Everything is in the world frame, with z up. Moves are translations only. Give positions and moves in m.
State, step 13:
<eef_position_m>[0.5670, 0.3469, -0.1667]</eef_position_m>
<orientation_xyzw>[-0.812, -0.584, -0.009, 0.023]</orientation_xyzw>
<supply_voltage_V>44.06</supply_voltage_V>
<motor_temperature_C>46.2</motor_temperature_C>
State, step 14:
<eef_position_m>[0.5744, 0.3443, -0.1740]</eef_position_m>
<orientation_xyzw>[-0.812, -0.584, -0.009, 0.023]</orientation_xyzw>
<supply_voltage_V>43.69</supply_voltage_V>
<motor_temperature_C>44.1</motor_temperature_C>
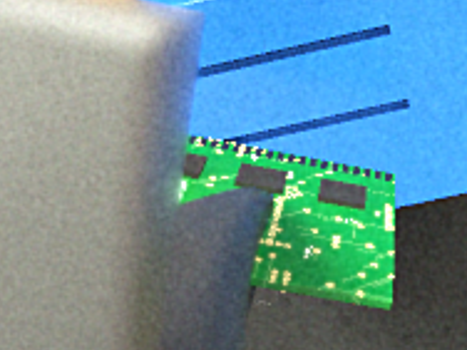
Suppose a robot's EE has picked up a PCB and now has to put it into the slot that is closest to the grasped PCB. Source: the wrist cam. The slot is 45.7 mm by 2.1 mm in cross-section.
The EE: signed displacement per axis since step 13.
[0.0074, -0.0026, -0.0073]

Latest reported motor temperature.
44.1 C

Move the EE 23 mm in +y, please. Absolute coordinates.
[0.5744, 0.3673, -0.1740]
